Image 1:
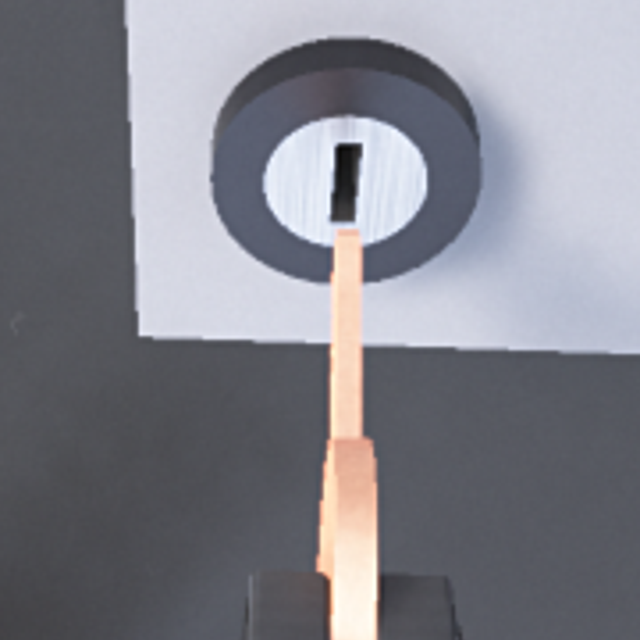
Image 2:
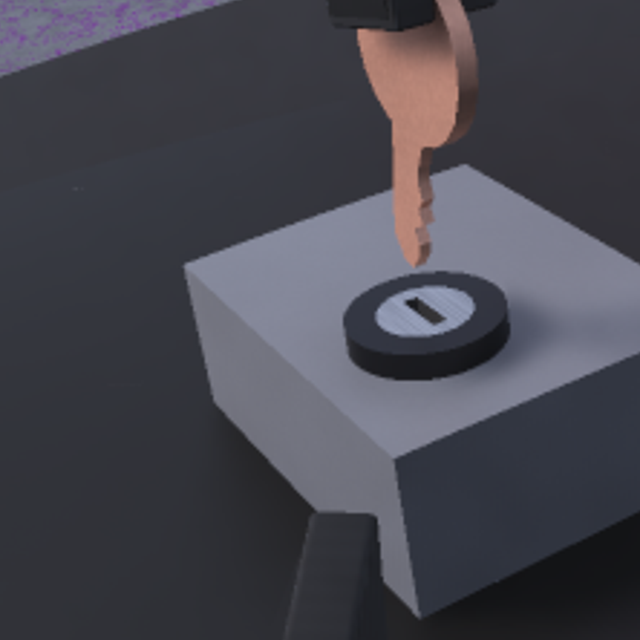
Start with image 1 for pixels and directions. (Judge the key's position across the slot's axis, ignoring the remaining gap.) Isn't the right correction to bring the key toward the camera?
No
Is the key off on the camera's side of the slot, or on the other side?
the camera's side
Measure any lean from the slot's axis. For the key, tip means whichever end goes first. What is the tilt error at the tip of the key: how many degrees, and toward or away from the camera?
12° toward the camera
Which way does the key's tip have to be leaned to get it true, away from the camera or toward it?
Away
